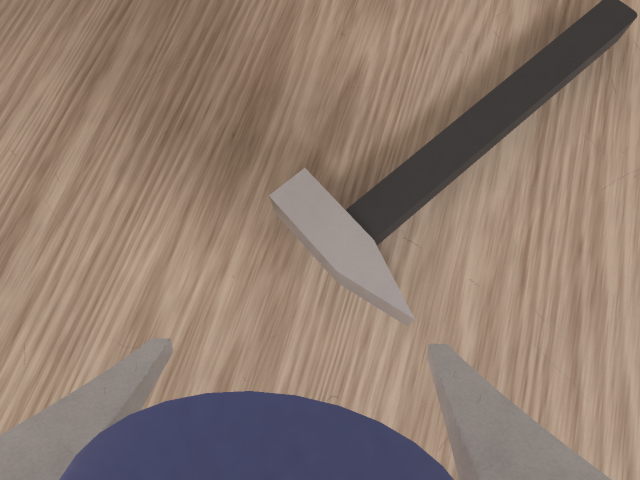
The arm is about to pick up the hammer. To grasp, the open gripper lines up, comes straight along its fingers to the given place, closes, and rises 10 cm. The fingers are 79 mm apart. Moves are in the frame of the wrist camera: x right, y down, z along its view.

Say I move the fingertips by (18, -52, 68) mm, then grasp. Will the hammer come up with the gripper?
No.

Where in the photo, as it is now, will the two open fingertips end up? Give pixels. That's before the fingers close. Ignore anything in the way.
(259, 199) and (430, 200)
